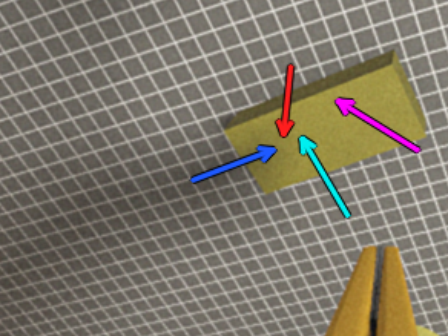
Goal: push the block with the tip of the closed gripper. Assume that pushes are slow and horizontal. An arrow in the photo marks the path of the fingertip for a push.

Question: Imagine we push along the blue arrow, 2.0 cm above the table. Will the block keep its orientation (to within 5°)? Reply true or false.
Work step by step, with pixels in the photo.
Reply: The push goes from [193, 180] to [273, 149].
In the photo, it goes mostly right.
The center of mass is at [328, 123]. Projected to the push's height, it's at [325, 130].
The push's line passes through the center of mass.
Pushing right, through the center of mass, slides it with almost no turn.
Answer: true
